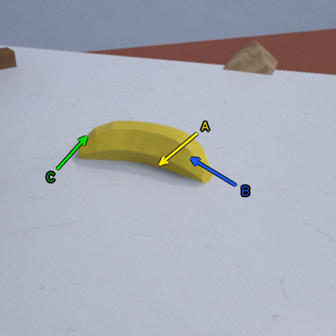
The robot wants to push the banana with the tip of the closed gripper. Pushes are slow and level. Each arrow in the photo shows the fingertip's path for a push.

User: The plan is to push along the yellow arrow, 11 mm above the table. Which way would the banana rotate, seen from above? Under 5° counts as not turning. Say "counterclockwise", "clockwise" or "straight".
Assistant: clockwise
